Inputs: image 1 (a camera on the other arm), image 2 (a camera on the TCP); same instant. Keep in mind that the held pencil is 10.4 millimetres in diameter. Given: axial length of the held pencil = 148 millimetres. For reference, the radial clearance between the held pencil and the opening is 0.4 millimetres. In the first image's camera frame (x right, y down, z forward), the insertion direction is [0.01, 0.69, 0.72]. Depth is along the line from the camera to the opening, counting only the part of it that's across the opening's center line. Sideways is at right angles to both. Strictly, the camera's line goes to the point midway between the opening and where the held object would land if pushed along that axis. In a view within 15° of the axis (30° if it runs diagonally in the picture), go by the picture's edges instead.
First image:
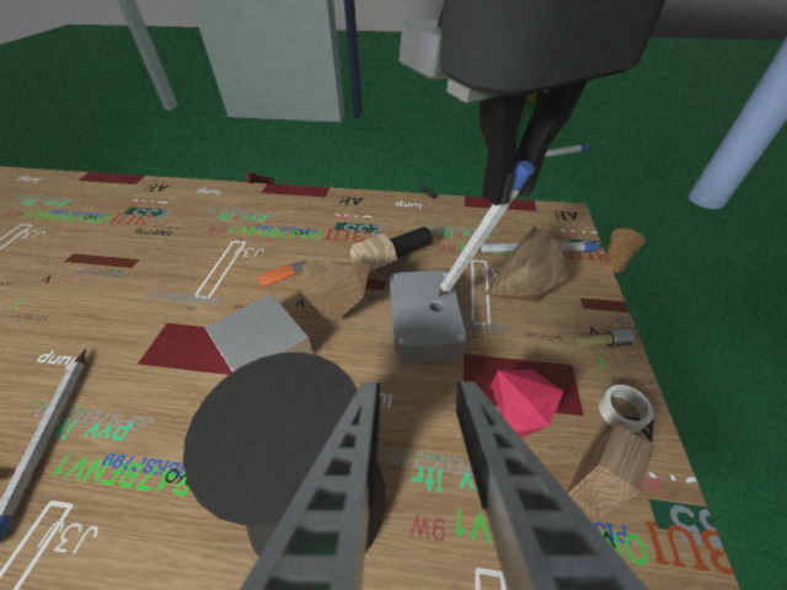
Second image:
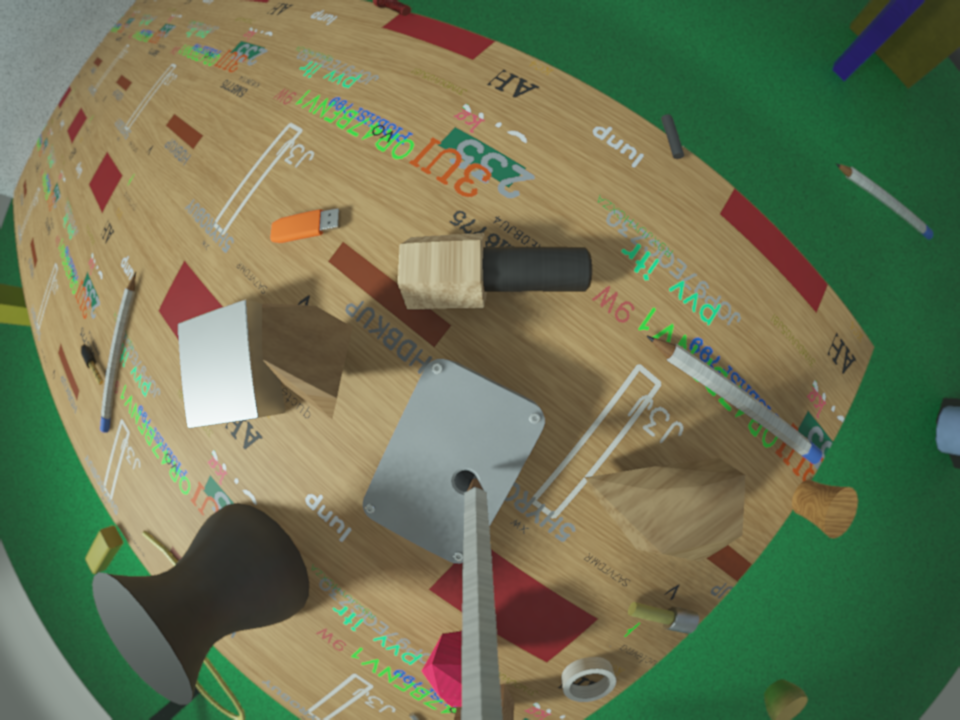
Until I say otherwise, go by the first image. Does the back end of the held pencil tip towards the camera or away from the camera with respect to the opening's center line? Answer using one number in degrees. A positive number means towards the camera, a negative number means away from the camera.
9
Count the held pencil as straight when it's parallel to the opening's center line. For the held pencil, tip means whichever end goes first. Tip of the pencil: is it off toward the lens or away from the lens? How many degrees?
Away from the lens, 9°
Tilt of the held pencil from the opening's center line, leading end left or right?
left
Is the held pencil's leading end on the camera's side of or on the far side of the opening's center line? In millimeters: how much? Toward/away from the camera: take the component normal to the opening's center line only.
7 mm to the far side
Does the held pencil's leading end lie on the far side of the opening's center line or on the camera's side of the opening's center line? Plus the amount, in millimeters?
7 mm to the far side
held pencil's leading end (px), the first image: (439, 296)
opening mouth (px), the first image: (436, 305)
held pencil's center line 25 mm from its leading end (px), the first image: (449, 281)
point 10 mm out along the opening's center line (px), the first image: (437, 298)
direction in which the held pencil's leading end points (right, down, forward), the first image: [-0.24, 0.51, 0.82]
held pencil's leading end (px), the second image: (475, 476)
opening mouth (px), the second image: (465, 481)
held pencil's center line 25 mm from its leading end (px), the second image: (476, 510)
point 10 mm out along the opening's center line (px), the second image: (462, 487)
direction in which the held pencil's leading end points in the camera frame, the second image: [-0.03, -0.27, 0.96]
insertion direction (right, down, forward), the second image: [0.09, 0.03, 1.00]
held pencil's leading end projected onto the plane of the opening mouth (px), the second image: (476, 473)
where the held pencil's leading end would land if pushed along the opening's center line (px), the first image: (438, 300)
